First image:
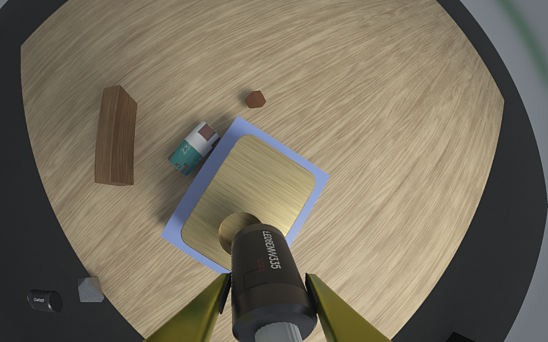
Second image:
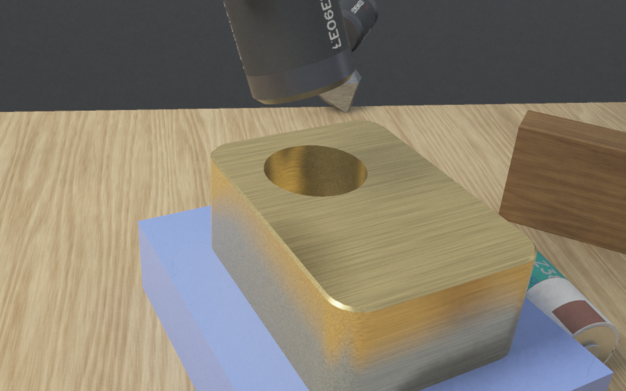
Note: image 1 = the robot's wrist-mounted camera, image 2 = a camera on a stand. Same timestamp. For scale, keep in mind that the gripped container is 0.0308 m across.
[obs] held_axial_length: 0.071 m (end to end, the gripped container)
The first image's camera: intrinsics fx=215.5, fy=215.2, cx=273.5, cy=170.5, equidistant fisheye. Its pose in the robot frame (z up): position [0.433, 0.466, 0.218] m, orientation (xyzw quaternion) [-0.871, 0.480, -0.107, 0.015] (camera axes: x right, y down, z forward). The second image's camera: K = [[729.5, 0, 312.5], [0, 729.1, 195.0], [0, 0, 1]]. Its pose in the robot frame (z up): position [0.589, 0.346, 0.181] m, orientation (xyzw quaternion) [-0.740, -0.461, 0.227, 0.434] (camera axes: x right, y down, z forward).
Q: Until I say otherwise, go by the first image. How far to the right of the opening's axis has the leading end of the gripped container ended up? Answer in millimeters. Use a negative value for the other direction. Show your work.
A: Leading end at [258, 245], opening at [241, 235]
Gap along the axis ≈ 30.6 mm
Pushed straight in, it lands at [254, 236]
Its miss has a component of 12.3 px to the right
Scale that way ≈ 1.42 px/mm
Offset = 12.3 / 1.42 = 8.7 mm
Final answer: +8.7
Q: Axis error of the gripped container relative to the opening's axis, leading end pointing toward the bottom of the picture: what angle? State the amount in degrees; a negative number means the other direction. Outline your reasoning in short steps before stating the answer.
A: Leading end at [258, 245]
50 mm back along its center line: [272, 315]
If it were straight, that would be at [274, 275]
The difference has a component of 44.0 px toward the bottom of the picture
At about 2.37 px/mm, that's 44.0 / 2.37 = 18.6 mm
Its rear end leans asin(18.6 / 50) = 22° that way, so its leading end points toward the top of the picture
Final answer: -22
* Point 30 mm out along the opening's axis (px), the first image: [243, 244]
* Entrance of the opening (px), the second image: [315, 169]
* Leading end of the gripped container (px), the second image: [305, 88]
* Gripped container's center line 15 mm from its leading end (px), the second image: [291, 37]
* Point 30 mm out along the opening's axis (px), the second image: [322, 81]
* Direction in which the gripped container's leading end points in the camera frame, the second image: [0.26, 0.91, 0.33]
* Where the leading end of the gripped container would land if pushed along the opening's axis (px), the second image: [299, 179]
